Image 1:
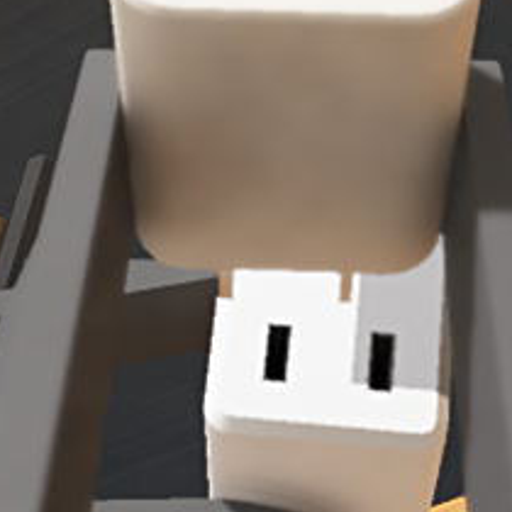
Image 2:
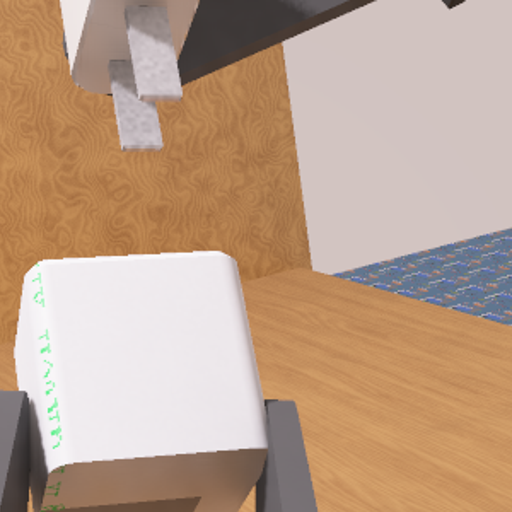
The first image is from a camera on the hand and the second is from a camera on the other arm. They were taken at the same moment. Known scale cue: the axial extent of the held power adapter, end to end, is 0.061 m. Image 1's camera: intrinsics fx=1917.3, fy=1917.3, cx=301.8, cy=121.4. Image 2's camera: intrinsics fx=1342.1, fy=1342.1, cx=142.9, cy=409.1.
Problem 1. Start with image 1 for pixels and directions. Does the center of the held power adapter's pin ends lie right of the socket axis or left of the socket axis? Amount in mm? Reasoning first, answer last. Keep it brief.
Tip at (286, 277), socket at (329, 357)
Gap along the axis ≈ 26.4 mm
Pushed straight in, it lands at (283, 378)
Its miss has a component of 44.7 px left
Scale that way ≈ 8.27 px/mm
Offset = 44.7 / 8.27 = 5.4 mm
Answer: 5.4 mm left
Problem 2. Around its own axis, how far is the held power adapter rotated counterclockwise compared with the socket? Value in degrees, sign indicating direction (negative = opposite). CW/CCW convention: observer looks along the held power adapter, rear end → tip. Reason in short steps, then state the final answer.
Across its tip, its midline runs from (221, 275) to (351, 279)
Matched to the socket, that would run from (221, 271) to (351, 283)
So it's rolled about 4° counterclockwise
Answer: +4
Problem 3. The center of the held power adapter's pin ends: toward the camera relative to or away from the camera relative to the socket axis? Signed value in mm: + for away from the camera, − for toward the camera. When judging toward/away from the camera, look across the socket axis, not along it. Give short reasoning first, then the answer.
Image 1: tip at (286, 277), socket at (329, 357)
Image 2: tip at (151, 125), socket at (150, 298)
Let g be the gap along the axis, d the offset away from image 1's camera, and s the offset to the right in image 1
s ≈ -5.4 mm
In image 1 it looks 8.2 mm out along the axis: 0.42 g + 0.91 d + 0.02 s = 8.2
In image 2 it looks 25.4 mm out along the axis: 0.89 g + 0.12 d - 0.44 s = 25.4
Solving: g = 26.3 mm, d = -3.0 mm
Answer: -3.0
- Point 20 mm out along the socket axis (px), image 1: (335, 281)
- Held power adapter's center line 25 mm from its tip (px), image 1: (290, 159)
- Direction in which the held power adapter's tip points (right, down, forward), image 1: [-0.02, 0.53, 0.85]
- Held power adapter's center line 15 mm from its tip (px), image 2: (137, 45)
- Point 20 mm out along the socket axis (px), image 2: (131, 182)
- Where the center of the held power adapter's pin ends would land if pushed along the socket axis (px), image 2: (178, 279)
